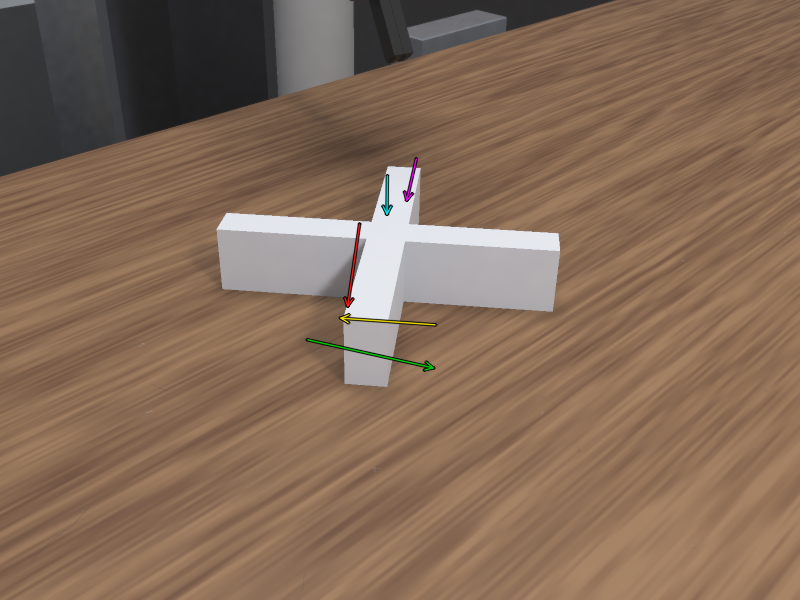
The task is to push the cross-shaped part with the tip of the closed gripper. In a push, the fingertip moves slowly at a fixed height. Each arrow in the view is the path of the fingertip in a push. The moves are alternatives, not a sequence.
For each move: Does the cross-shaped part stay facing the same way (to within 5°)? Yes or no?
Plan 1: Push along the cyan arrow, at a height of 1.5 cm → Yes
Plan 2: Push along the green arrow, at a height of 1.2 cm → No
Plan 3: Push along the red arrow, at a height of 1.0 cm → No
